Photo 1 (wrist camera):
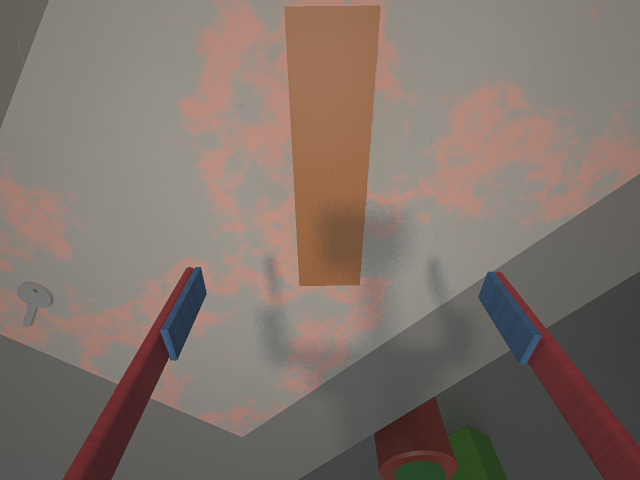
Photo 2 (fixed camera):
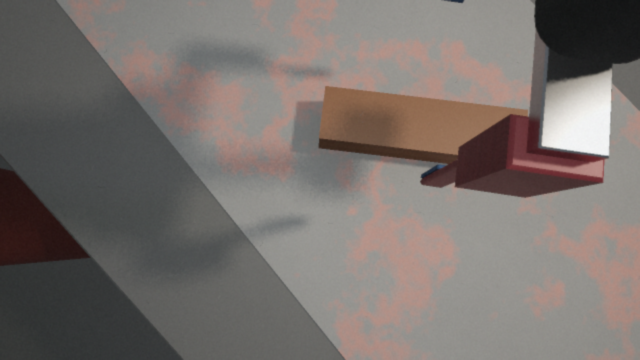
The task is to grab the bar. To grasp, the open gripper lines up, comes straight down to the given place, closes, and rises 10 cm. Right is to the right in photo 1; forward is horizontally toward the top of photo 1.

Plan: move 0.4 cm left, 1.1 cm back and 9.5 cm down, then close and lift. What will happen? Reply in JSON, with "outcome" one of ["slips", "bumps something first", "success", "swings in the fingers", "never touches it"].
{"outcome": "success"}
